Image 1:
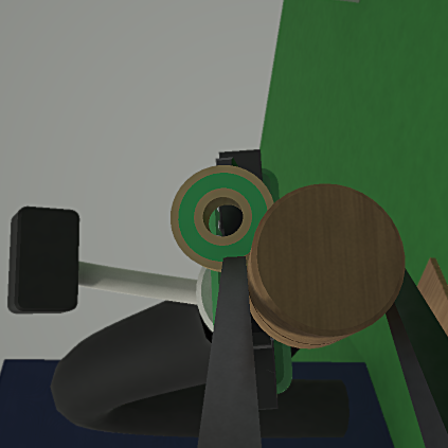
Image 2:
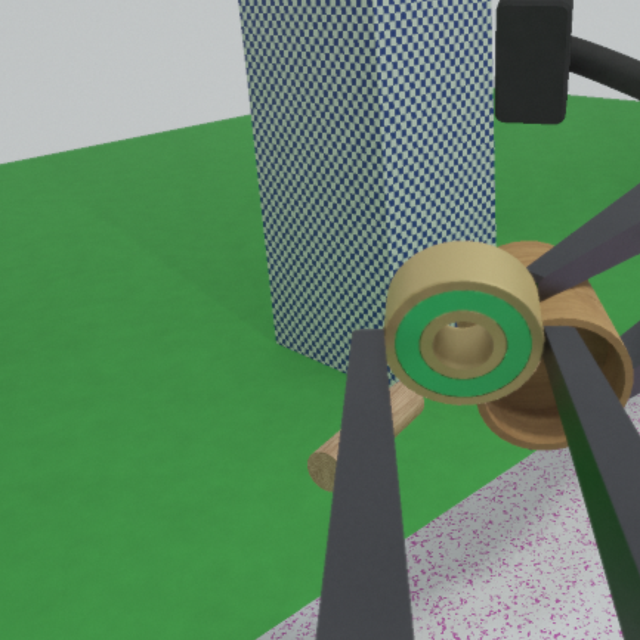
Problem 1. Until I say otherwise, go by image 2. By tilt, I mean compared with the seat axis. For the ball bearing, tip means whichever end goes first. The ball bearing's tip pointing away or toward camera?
toward
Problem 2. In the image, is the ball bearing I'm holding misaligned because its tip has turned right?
Yes
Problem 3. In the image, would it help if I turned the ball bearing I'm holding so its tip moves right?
No
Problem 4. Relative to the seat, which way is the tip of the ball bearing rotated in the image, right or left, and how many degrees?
Right, 8.4 degrees
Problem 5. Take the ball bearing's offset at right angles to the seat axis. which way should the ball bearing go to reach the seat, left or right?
right
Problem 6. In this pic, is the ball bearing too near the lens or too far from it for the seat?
Too near
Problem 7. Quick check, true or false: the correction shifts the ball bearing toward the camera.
False
